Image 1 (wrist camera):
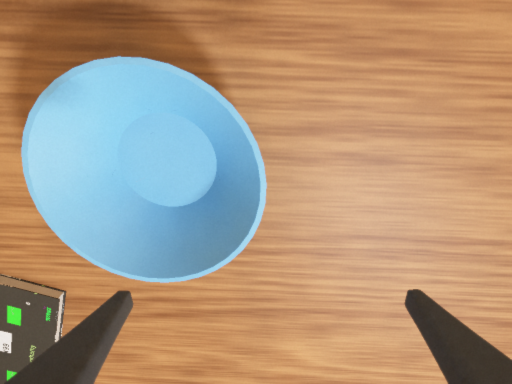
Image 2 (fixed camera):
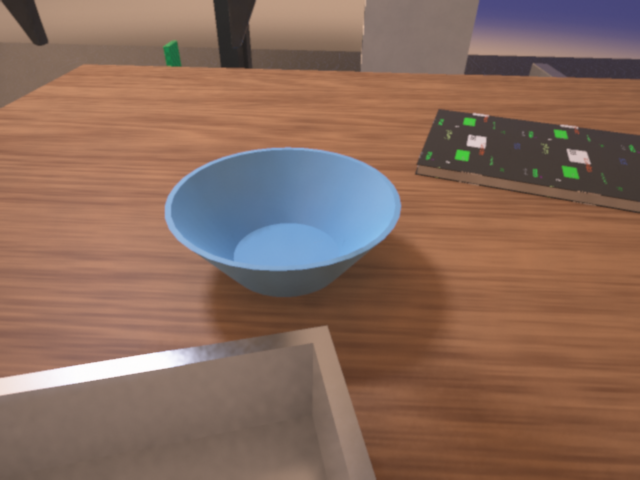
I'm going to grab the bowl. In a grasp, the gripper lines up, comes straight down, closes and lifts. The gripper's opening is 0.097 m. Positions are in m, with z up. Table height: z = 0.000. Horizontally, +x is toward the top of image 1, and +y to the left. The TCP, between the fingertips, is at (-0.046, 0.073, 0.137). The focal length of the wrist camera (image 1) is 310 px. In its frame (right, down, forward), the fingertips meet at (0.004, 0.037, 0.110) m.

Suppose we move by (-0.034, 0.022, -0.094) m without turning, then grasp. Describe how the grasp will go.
It swings in the fingers, since they grip too far from its center of mass.

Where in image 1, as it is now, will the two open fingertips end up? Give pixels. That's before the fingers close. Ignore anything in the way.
(161, 235) and (304, 233)

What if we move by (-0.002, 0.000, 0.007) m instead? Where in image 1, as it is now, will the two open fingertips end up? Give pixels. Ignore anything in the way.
(125, 318) and (413, 317)

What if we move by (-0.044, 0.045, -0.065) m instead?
(111, 274) and (270, 273)

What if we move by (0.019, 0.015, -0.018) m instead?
(103, 226) and (355, 223)

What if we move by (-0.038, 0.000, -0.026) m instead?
(165, 319) and (367, 319)

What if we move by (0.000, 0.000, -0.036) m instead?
(162, 240) and (372, 239)

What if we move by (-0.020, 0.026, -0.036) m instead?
(115, 275) and (313, 274)
